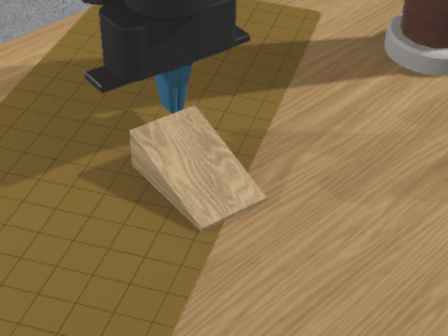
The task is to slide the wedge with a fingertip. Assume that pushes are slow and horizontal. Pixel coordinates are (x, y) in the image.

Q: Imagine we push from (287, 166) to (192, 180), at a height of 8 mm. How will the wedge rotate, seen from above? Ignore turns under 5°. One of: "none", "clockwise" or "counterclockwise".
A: clockwise
